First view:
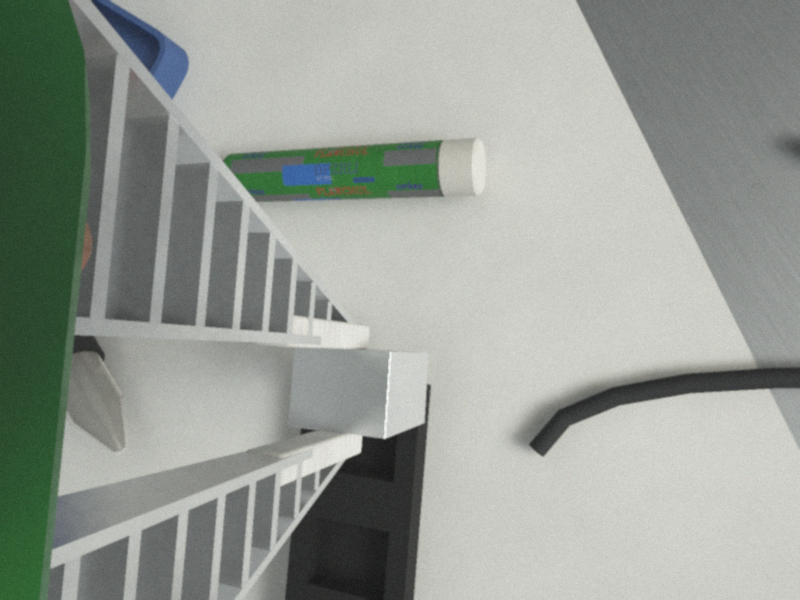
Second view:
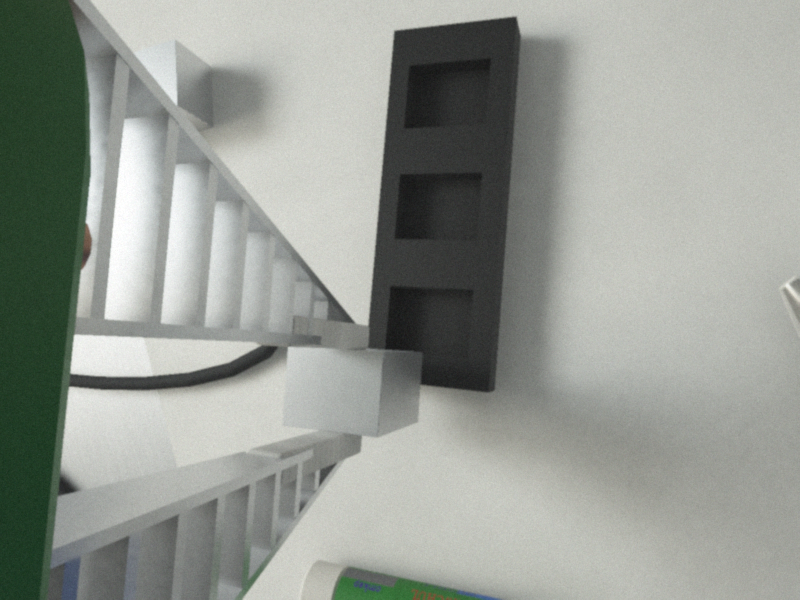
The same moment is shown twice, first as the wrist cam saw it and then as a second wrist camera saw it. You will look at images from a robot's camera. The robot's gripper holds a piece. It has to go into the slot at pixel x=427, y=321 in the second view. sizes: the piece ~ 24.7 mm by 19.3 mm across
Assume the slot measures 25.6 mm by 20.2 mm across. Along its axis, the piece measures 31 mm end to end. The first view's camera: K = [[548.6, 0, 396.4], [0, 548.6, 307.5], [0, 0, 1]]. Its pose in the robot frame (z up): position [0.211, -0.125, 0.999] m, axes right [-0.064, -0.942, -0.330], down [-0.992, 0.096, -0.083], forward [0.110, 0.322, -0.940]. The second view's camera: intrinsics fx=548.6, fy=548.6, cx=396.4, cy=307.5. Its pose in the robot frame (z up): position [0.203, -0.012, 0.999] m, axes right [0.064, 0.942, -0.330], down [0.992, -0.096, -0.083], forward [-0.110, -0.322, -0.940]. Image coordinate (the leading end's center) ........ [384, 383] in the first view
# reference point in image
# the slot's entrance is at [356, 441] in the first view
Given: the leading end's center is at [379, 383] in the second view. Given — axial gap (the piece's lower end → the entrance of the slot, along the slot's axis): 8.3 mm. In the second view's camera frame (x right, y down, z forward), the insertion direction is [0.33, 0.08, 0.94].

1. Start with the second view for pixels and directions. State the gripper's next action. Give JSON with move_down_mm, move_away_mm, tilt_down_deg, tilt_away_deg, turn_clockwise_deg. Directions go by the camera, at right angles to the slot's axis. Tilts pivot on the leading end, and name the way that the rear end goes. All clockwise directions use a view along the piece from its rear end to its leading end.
{"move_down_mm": -18.3, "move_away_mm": -11.7, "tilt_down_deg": 0, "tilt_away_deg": 0, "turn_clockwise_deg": 1}
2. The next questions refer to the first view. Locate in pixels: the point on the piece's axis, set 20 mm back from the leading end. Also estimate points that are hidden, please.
[356, 387]
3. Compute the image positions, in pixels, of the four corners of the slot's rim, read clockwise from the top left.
[322, 403], [399, 413], [393, 482], [316, 468]
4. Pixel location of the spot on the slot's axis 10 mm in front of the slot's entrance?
[342, 446]
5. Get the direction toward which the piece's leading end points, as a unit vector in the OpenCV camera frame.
[0.33, 0.08, 0.94]
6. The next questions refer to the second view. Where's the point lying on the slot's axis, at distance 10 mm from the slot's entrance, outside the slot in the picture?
[418, 319]
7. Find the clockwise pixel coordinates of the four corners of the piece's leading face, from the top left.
[342, 346], [422, 352], [418, 422], [337, 413]
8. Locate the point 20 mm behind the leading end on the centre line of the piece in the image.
[350, 387]
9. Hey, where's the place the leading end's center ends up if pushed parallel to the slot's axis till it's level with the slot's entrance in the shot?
[389, 382]
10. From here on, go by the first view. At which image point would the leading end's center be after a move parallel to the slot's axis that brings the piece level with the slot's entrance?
[394, 382]
